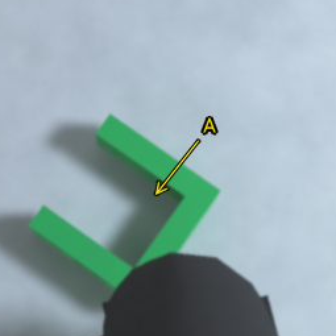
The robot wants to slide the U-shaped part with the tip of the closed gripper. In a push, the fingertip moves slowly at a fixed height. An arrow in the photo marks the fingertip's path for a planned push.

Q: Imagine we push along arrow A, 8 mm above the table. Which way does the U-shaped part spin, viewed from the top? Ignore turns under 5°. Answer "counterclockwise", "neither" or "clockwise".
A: neither
